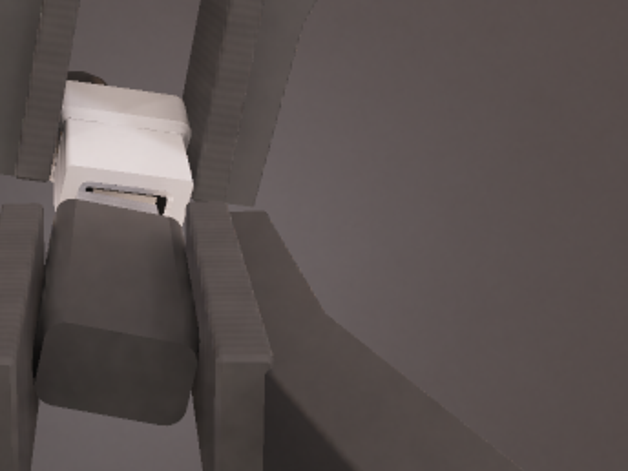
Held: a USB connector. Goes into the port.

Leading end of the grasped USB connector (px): (114, 211)
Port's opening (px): (123, 205)
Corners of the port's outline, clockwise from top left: (85, 185), (168, 196), (161, 223), (79, 213)
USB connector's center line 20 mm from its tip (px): (115, 264)
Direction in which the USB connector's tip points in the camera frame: [-0.01, -0.20, 0.98]
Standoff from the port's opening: 1.3 mm
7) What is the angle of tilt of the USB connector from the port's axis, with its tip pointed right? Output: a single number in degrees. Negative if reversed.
2
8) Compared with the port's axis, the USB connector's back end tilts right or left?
Left
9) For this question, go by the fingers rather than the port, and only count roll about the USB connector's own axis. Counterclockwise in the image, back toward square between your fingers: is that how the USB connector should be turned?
Yes
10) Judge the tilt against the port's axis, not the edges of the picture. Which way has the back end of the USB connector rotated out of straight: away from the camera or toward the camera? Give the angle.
Toward the camera, 16°
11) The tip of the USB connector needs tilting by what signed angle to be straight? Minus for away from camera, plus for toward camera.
+16°
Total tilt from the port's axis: 16 degrees
